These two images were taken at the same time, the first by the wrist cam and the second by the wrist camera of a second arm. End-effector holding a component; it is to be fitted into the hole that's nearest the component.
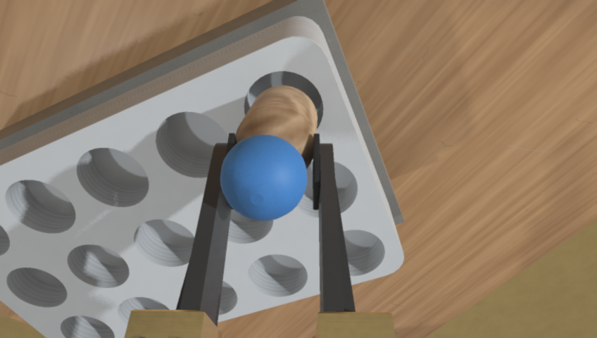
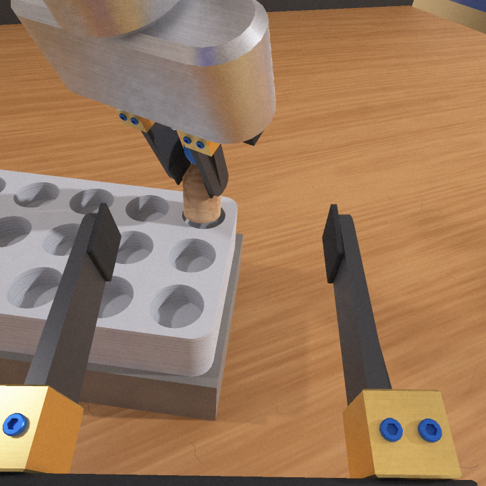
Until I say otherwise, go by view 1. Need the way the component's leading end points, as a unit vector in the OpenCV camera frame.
[0.07, -0.44, 0.89]
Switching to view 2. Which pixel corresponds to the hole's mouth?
(203, 214)
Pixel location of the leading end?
(202, 213)
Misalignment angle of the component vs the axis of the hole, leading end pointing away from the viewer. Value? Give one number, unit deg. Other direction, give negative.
-6
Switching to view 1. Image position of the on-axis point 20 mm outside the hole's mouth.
(280, 132)
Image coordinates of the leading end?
(283, 118)
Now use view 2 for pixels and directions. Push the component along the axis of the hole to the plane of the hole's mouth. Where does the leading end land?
(202, 216)
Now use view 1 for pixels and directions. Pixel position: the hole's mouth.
(283, 110)
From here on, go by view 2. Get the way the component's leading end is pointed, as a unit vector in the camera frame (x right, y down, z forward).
[-0.06, 0.80, 0.60]
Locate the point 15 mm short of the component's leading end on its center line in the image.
(202, 195)
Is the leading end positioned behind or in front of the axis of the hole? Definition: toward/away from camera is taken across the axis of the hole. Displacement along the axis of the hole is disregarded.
In front
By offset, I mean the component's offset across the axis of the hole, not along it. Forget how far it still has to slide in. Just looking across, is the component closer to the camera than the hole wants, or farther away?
closer
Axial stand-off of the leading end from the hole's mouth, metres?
0.003 m
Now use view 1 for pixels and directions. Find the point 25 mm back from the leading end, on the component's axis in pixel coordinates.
(275, 142)
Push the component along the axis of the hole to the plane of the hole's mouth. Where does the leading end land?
(284, 115)
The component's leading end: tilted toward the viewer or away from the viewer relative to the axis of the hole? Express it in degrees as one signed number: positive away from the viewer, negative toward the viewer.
+5
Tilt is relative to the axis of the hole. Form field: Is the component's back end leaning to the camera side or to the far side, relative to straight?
The back end leans 5° to the camera side.
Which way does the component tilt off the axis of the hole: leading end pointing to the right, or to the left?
Right
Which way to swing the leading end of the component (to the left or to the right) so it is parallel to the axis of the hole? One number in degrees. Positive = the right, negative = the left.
-4
